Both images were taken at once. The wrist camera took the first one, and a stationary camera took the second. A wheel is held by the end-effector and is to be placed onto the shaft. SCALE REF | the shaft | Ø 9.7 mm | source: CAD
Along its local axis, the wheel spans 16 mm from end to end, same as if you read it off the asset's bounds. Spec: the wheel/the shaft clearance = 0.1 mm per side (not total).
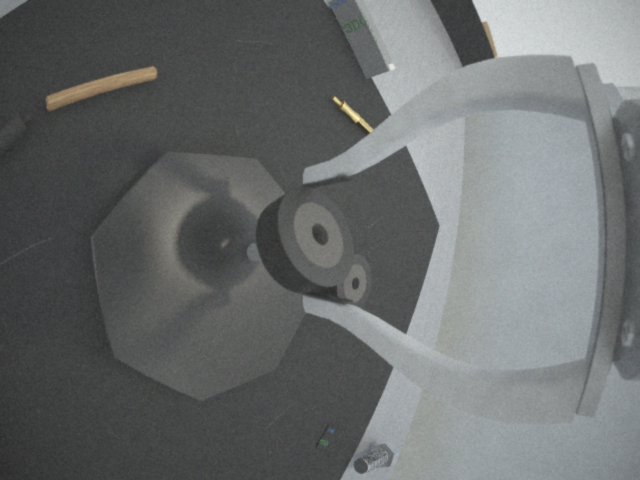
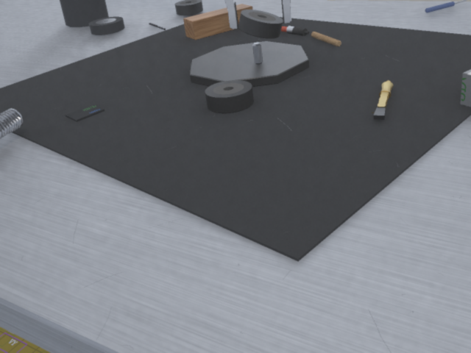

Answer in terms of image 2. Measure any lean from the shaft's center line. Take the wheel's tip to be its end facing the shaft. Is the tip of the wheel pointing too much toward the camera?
No

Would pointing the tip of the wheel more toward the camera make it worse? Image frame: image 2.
No

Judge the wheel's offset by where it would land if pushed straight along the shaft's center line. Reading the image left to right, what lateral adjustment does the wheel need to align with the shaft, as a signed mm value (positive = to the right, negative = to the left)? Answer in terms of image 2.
-4 mm

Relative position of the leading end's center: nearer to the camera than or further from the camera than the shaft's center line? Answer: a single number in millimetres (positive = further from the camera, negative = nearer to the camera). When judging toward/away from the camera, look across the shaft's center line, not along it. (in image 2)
-1

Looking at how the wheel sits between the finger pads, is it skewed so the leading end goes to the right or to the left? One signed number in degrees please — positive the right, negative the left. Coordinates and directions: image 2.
-18.3

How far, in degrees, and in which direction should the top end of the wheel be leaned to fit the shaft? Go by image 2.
17.9° to the left
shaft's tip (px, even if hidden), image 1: [277, 253]
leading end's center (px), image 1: [295, 245]
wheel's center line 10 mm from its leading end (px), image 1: [310, 239]
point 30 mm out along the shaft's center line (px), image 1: [322, 255]
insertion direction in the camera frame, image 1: [-0.73, 0.01, 0.68]
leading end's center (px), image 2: [258, 31]
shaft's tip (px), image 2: [256, 43]
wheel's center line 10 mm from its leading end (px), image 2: [260, 22]
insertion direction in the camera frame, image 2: [0.12, 0.87, 0.47]
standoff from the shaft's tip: 13 mm
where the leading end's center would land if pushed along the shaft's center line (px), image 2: [260, 43]
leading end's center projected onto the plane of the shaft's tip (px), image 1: [278, 245]

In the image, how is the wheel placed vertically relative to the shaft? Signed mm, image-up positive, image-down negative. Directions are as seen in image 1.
+4 mm
